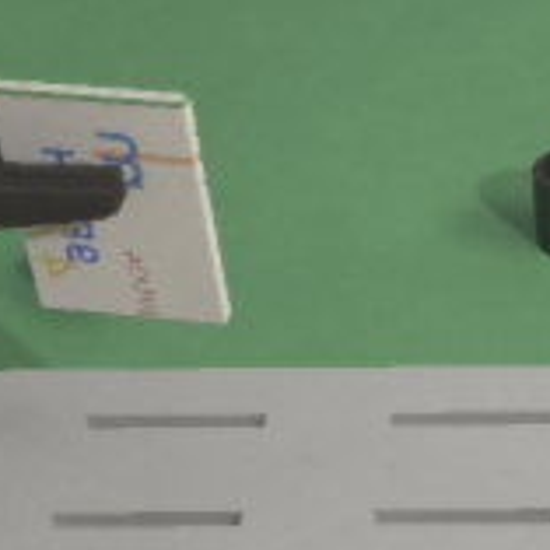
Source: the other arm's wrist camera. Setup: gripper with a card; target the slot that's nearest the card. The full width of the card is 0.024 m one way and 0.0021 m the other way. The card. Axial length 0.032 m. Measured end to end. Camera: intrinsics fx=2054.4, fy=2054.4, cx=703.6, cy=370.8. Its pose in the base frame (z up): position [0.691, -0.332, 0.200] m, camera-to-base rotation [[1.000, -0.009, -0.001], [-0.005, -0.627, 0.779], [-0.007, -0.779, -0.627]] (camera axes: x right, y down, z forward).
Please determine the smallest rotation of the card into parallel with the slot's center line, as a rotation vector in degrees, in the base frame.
[0, 0, 0]
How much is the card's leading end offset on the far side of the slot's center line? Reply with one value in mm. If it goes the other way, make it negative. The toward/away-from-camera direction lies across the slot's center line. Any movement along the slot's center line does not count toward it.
-5.8
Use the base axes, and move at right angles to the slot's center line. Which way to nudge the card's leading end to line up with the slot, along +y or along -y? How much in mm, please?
6.0 mm +y
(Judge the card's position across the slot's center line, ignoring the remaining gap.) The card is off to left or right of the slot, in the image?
Left
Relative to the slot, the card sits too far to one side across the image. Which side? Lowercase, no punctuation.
left
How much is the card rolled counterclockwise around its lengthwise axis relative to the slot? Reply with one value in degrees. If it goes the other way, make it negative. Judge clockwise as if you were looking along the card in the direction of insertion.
-9
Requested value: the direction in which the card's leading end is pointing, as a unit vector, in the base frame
[0.00, 0.00, -1.00]
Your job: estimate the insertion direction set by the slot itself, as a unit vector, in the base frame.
[0.00, 0.00, -1.00]
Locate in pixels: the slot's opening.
(174, 421)
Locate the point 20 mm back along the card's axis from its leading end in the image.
(106, 177)
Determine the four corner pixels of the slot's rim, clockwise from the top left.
(85, 415), (267, 414), (264, 426), (80, 428)
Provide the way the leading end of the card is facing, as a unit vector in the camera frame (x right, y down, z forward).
[0.01, 0.78, 0.63]
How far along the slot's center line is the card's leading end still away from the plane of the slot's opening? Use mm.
23.1 mm
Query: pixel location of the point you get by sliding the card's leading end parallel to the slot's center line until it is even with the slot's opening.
(168, 450)
